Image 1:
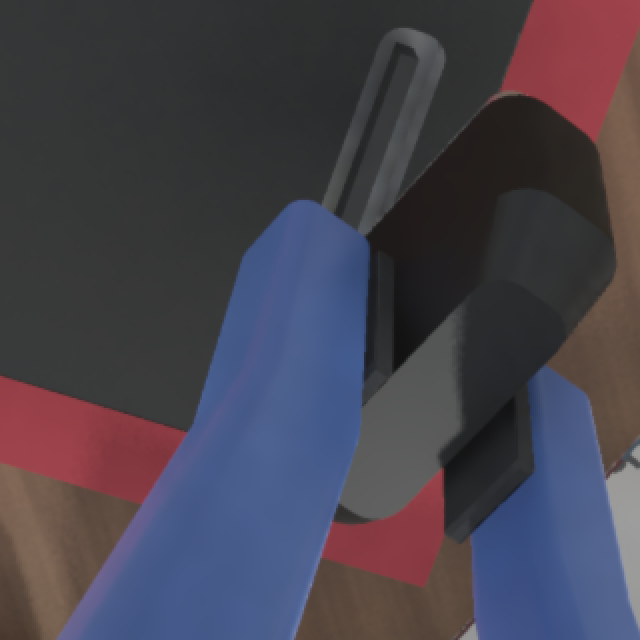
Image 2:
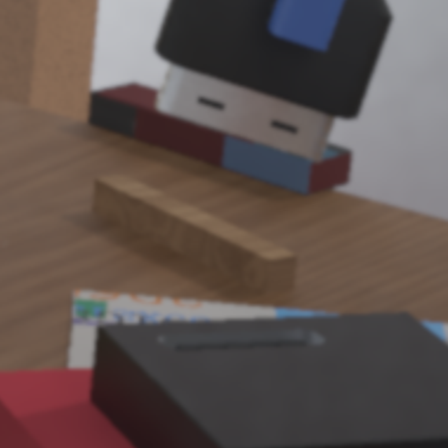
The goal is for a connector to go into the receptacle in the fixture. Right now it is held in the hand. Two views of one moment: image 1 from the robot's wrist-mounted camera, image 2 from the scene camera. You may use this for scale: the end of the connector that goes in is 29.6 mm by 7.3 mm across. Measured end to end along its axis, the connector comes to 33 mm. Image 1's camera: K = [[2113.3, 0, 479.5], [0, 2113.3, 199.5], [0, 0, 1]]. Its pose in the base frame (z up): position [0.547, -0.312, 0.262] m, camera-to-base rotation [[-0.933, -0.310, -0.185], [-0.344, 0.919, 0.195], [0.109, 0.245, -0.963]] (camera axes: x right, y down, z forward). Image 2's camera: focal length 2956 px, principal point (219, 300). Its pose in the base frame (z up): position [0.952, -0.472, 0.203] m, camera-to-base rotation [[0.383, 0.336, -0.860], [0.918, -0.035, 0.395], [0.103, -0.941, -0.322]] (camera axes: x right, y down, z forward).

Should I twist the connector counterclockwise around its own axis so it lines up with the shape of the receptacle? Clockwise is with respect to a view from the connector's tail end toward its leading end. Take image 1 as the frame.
Yes
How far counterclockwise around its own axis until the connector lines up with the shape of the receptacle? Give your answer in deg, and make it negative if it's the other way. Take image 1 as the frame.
19
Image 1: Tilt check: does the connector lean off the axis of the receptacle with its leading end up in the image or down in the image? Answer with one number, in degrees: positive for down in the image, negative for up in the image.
-13
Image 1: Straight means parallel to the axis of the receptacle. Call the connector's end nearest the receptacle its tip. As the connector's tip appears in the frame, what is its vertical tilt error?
Tip tilted up
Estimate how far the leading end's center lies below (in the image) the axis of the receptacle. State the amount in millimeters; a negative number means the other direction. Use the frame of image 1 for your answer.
-3.1
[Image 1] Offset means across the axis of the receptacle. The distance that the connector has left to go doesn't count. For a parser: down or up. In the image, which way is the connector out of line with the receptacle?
up
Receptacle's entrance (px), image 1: (374, 157)
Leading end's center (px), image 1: (434, 211)
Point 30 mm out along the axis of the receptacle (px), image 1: (393, 226)
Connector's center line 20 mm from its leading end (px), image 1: (435, 320)
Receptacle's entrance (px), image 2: (242, 339)
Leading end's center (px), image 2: (238, 133)
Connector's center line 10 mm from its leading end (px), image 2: (257, 77)
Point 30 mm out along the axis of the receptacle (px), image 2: (261, 173)
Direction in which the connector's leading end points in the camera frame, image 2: [-0.32, 0.92, 0.22]
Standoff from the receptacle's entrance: 36.6 mm
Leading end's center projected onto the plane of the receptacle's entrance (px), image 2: (215, 336)
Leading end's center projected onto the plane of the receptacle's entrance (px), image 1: (405, 129)
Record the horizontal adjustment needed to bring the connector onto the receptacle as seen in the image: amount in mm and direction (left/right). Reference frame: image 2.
4.6 mm right
